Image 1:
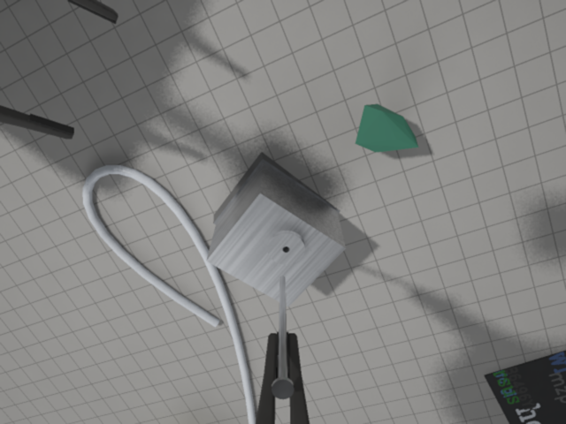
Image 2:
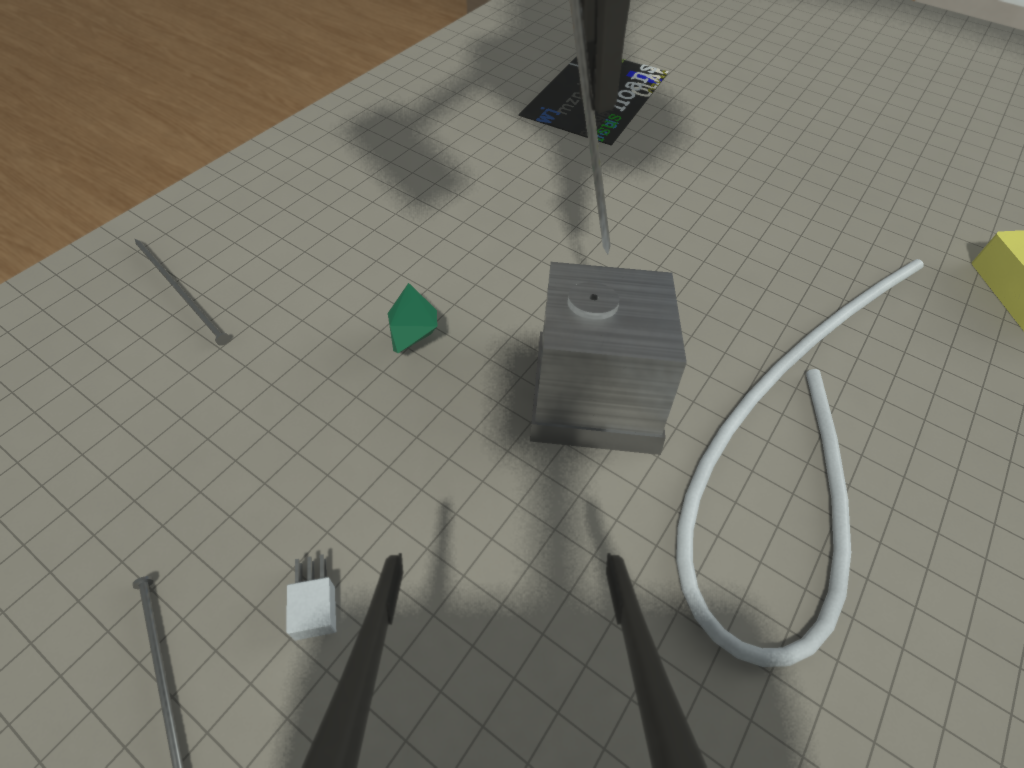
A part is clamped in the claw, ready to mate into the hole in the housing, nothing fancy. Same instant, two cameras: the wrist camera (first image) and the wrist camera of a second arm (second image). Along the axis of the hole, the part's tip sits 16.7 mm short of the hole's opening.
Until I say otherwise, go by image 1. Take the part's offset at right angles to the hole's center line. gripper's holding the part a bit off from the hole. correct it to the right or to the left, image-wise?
to the right
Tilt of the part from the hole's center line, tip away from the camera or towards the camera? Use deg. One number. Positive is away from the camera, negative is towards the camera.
17.8
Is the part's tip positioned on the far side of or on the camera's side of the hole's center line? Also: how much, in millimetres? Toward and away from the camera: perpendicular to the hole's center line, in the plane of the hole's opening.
far side, 1.1 mm
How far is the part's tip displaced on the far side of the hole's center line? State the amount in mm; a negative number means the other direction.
1.1
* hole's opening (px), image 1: (286, 249)
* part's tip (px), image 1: (282, 275)
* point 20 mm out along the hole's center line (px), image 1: (286, 278)
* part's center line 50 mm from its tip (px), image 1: (282, 335)
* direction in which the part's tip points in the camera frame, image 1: [0.00, -0.20, 0.98]
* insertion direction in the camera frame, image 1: [0.00, -0.49, 0.87]
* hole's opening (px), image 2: (593, 297)
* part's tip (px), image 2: (607, 254)
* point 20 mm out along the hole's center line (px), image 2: (603, 243)
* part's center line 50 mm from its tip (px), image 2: (587, 98)
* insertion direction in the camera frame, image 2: [-0.04, 0.71, 0.71]
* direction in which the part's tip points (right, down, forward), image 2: [0.23, 0.57, 0.79]
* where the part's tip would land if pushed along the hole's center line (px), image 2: (599, 298)
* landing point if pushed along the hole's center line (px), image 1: (282, 251)
